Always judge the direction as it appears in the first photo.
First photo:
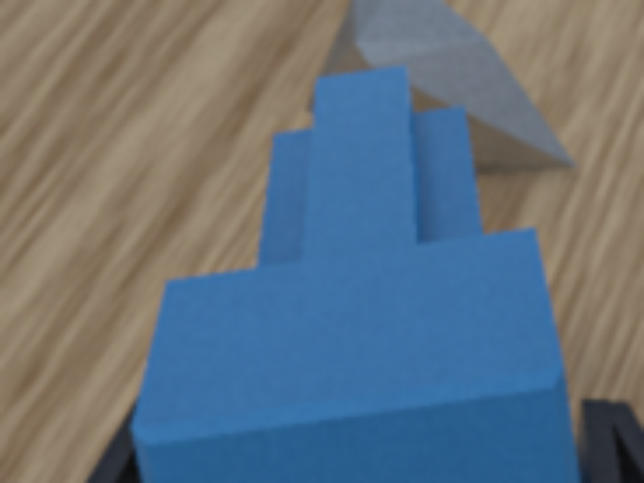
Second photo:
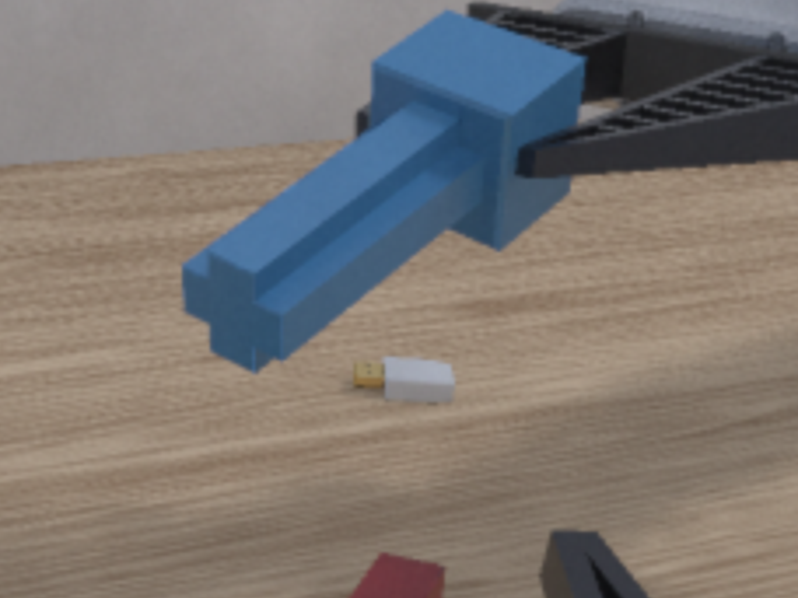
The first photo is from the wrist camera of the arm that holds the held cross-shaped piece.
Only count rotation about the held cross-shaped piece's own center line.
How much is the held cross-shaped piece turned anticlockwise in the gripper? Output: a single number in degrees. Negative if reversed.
10
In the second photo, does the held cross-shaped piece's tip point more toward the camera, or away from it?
toward
